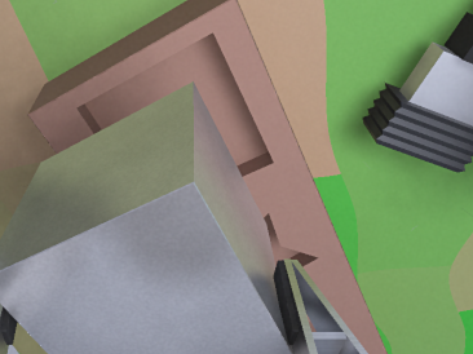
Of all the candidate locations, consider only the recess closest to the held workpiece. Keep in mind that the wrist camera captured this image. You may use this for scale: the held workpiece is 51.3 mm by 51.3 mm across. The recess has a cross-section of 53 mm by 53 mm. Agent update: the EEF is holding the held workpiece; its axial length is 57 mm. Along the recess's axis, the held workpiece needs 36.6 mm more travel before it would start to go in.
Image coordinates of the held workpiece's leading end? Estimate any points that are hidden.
(156, 193)

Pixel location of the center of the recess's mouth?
(177, 136)

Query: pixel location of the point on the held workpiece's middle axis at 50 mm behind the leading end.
(144, 301)

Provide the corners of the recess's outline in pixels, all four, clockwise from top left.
(76, 108), (213, 32), (274, 162), (150, 217)

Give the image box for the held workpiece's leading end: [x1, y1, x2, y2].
[41, 81, 266, 279]

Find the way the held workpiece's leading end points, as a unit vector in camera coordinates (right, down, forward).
[0.07, -0.59, 0.81]

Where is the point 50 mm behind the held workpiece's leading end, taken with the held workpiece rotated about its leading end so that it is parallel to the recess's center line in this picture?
(148, 308)

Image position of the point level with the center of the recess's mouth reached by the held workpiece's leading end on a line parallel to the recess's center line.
(160, 139)

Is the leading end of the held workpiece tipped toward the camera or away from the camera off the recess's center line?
Away

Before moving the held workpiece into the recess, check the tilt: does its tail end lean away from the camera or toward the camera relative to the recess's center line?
Toward

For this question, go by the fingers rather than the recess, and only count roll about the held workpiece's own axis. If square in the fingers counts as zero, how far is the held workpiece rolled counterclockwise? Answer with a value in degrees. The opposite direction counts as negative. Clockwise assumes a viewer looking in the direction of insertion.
30

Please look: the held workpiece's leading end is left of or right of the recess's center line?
Left

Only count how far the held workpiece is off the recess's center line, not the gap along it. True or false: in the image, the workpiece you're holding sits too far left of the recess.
True

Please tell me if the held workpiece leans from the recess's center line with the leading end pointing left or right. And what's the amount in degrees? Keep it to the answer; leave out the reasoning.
Right, 1 degree

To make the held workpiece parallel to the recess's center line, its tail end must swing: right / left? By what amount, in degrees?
Right, 1 degree

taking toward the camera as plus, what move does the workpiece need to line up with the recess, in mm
+1.7 mm

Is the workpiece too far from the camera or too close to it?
Too far from the camera, by 1.7 mm.

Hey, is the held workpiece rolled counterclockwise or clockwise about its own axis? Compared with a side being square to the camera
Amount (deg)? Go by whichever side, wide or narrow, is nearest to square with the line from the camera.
Counterclockwise, 35 degrees

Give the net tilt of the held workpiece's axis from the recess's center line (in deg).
3 degrees
